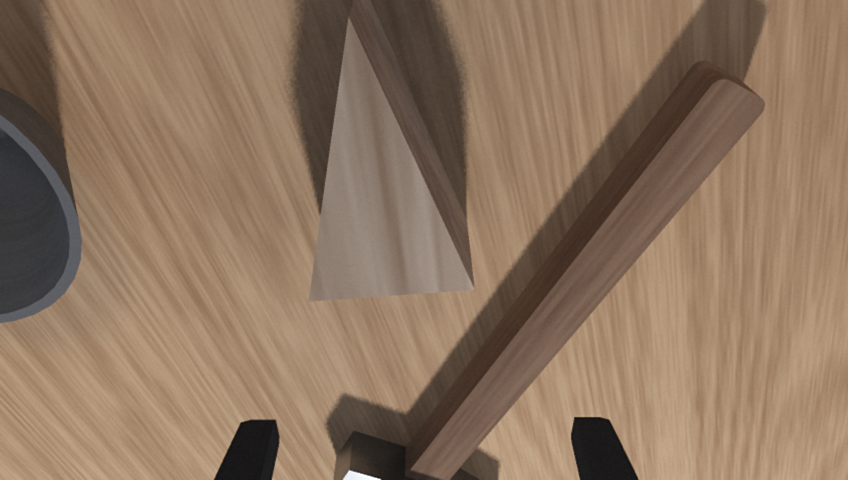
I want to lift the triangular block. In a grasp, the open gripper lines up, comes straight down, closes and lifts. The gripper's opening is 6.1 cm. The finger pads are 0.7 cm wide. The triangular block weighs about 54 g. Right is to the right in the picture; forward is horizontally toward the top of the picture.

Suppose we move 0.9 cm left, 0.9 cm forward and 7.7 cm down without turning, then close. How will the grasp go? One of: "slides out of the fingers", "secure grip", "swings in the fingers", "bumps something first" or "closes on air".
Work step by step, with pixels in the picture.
Open fingertips: [292, 197] and [496, 196]
Their height above the table: 3.1 cm
Way in: clear.
The fingers overlap it by 0.8 cm from their tips.
Width at the pads: 3.5 cm
Once gripped, the pads press on it about 15° from head-on.
Weight: about 54 g
Center of mass: [382, 185], 0.3 cm horizontally from the middle of where it's gripped
The pads can hold that.
Answer: secure grip

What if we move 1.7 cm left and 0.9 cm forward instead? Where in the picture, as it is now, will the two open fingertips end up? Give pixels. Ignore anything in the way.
[187, 398] and [494, 396]

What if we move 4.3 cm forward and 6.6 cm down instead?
[303, 107] and [543, 105]

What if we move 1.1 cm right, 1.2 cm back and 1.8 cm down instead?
[343, 401] and [595, 399]
